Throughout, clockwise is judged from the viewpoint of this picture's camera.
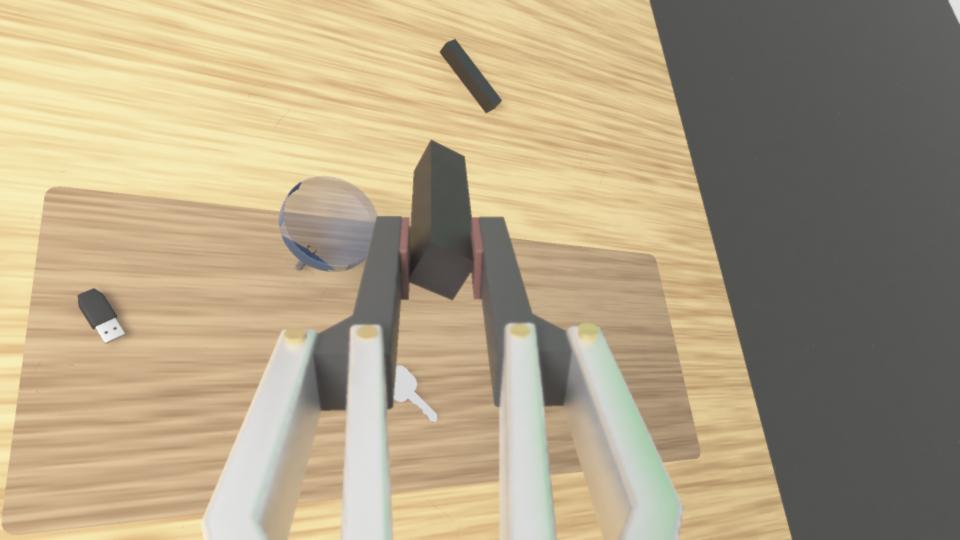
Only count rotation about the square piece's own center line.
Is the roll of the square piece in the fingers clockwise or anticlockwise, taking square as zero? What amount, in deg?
clockwise, 27.3°
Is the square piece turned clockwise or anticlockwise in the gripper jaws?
clockwise
